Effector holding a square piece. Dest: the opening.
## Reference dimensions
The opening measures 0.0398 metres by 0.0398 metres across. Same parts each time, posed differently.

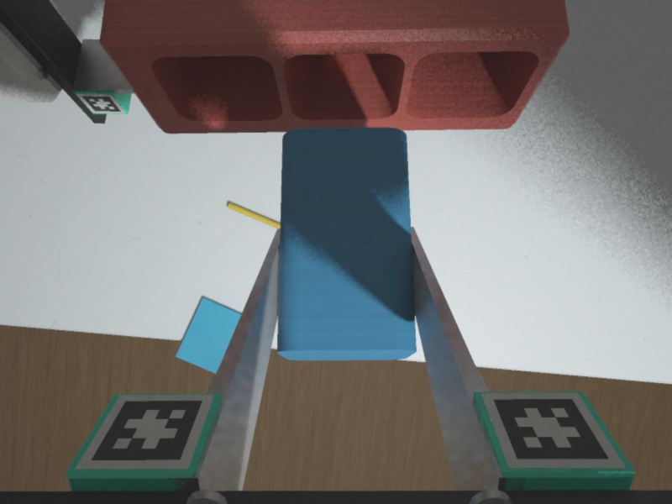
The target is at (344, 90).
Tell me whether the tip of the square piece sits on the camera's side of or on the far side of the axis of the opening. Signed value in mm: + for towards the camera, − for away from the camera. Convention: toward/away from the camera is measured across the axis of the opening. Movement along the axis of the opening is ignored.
0
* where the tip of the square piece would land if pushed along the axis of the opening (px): (344, 90)

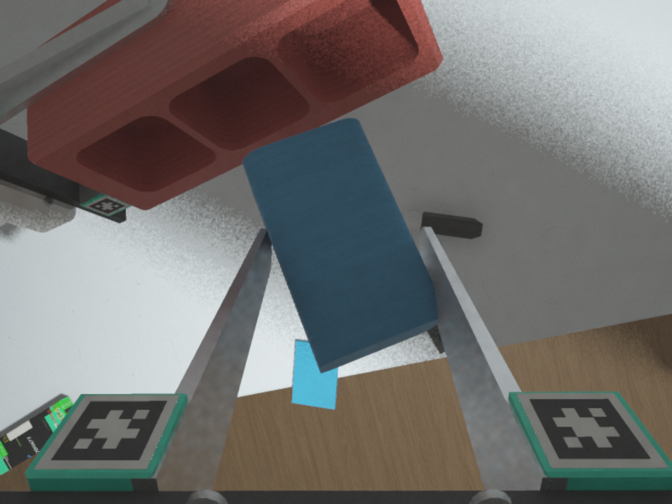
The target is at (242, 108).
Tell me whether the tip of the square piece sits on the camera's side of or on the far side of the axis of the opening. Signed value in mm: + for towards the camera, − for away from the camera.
1
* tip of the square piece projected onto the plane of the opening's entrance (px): (288, 98)

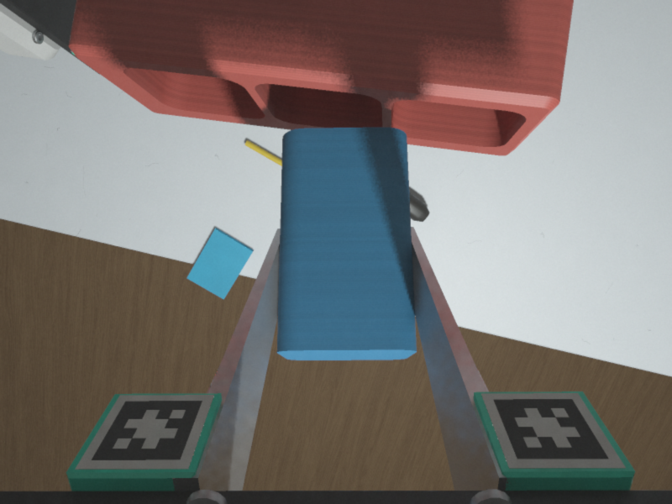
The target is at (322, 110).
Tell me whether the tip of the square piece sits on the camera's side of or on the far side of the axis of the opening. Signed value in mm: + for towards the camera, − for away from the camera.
-2
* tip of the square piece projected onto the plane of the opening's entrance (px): (350, 117)

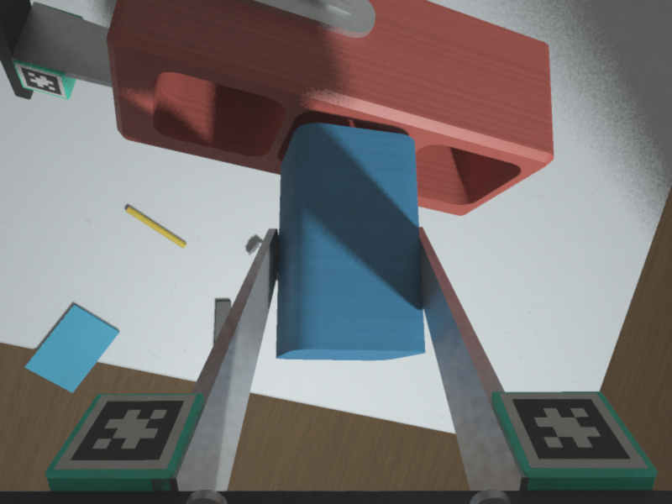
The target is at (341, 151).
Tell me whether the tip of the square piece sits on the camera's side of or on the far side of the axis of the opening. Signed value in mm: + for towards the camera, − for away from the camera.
5
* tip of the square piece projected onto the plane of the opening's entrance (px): (345, 144)
